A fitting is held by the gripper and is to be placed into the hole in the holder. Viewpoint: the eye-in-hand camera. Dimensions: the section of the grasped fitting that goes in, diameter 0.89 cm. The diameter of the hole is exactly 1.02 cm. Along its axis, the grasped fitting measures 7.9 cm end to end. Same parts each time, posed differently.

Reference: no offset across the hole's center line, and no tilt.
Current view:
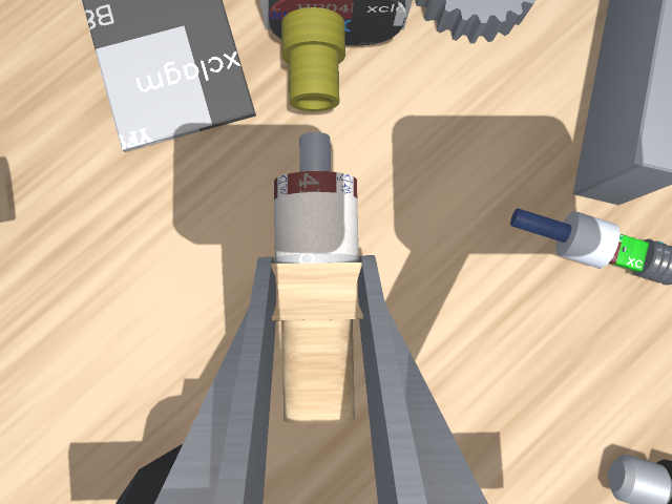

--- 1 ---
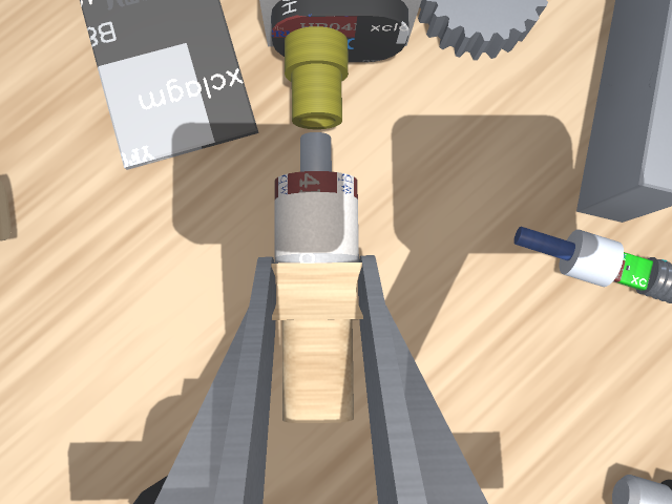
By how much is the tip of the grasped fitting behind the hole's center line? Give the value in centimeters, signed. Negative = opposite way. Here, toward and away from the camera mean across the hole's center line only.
0.0
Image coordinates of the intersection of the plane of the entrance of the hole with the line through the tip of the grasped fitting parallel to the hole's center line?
(315, 121)
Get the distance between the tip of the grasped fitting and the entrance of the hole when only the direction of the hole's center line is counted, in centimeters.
0.5

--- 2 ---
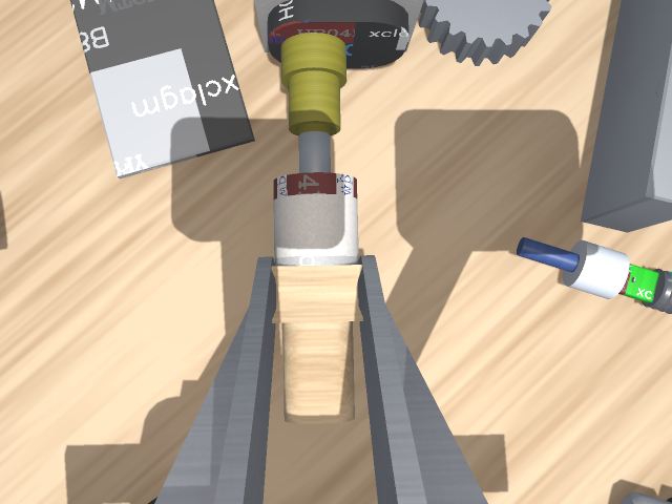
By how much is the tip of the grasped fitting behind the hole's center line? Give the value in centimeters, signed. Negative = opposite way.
0.2
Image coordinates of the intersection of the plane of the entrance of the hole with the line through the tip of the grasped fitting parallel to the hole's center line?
(314, 131)
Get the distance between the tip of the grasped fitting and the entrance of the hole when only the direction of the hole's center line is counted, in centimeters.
0.1

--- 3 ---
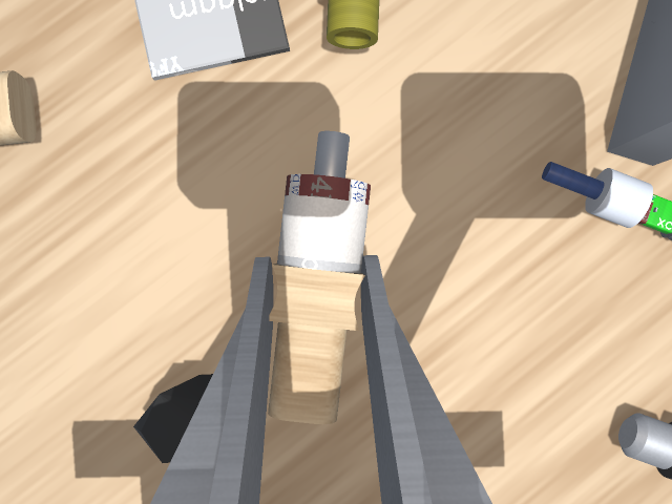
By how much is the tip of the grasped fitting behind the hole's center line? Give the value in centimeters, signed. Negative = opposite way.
0.0
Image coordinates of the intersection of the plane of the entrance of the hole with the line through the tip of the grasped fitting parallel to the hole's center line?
(338, 38)
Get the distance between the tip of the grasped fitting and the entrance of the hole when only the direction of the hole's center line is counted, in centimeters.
2.8

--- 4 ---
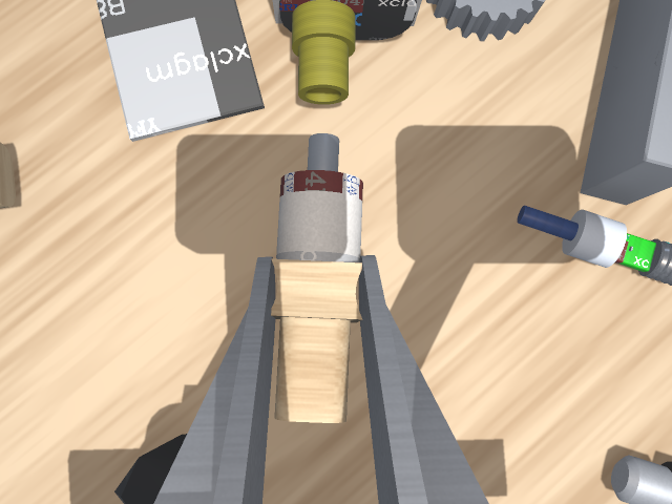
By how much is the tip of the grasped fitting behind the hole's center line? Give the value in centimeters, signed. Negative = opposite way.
0.2
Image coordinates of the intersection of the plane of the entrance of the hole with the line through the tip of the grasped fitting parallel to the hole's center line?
(324, 97)
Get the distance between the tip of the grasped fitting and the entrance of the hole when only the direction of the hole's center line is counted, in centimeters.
1.2

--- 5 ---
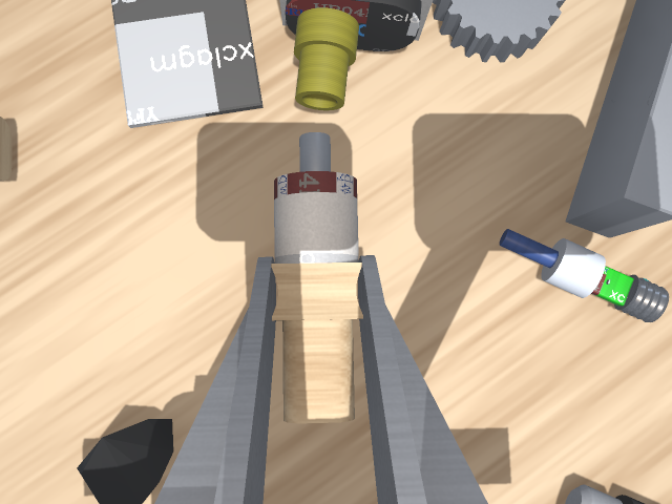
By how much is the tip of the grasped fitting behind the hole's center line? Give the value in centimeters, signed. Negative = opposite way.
-0.2
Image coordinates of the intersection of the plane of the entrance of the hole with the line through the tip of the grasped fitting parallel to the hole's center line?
(319, 98)
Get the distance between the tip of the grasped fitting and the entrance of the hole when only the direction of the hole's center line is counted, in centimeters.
1.2

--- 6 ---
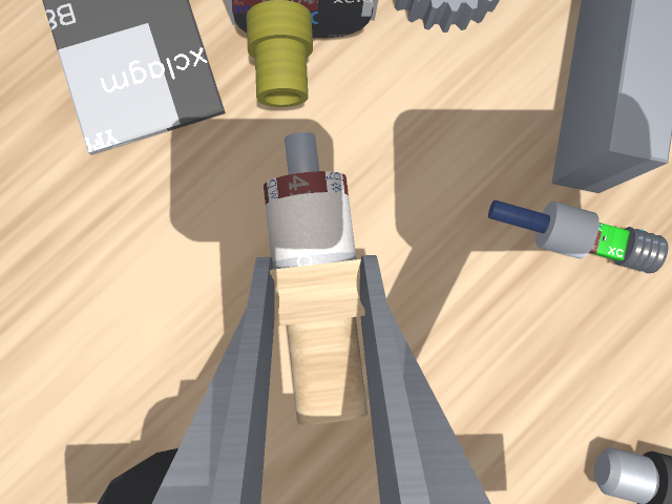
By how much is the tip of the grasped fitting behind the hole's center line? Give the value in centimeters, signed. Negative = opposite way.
0.3
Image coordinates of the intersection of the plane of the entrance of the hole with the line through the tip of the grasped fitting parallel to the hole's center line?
(298, 101)
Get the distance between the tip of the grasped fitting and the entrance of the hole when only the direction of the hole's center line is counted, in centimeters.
1.0

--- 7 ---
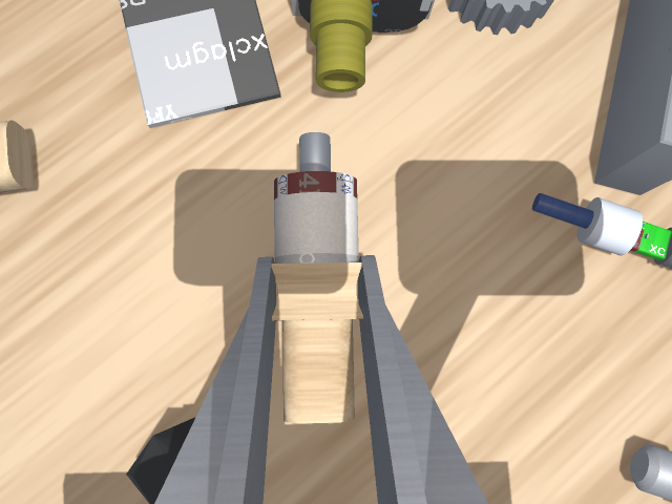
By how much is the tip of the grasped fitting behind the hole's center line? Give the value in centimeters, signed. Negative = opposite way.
0.0
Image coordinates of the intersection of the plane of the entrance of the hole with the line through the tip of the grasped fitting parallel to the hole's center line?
(315, 80)
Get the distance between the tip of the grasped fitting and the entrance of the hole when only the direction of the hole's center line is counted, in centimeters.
1.7
